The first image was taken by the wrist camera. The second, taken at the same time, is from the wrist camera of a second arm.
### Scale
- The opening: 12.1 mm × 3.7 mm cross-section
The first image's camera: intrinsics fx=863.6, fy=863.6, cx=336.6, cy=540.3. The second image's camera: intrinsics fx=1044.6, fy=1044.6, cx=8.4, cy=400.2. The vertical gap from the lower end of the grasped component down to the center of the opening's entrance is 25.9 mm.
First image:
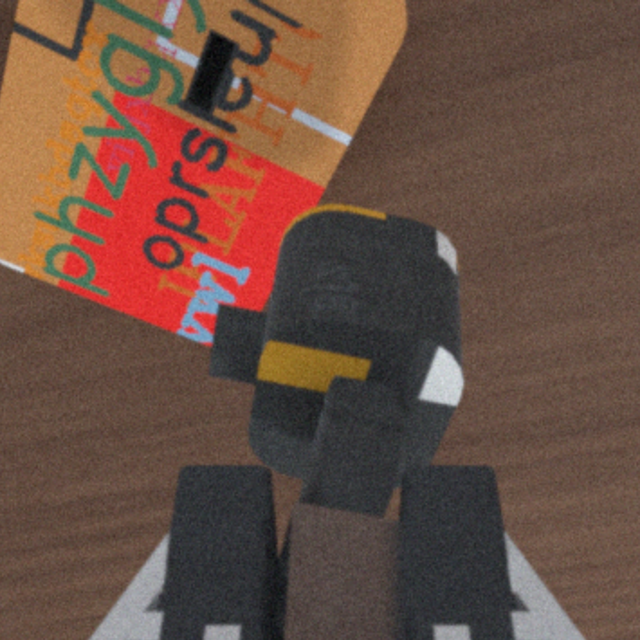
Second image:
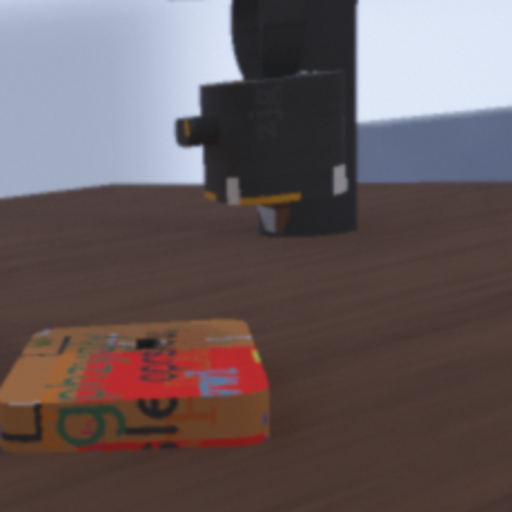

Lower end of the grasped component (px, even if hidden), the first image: [361, 265]
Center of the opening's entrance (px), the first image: [210, 75]
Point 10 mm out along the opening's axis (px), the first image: [203, 103]
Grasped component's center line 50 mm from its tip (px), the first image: [344, 504]
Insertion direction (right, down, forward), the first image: [0.02, -0.78, 0.63]
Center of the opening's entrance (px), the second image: [146, 343]
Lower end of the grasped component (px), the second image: [274, 230]
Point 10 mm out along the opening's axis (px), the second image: [144, 303]
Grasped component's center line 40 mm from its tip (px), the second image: [267, 49]
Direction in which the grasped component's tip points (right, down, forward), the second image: [0.11, 0.95, 0.29]
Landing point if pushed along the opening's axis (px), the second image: [276, 340]
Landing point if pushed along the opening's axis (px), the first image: [361, 182]
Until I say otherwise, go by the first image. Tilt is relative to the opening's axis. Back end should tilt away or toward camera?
toward
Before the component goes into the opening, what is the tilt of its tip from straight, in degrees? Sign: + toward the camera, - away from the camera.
+2°
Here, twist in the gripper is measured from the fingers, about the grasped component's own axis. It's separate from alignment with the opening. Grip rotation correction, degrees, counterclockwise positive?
+12°
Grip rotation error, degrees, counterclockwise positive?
-12°
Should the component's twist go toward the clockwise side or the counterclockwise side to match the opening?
clockwise
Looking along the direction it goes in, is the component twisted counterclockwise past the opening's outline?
Yes.
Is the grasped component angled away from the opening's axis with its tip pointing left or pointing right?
Right
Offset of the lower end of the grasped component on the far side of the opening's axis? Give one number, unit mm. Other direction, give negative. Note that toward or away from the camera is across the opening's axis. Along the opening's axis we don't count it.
14
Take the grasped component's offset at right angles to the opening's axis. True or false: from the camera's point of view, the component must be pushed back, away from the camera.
False
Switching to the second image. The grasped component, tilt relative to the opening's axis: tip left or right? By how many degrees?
Right, 1°
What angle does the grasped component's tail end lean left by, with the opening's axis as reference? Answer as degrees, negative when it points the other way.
1
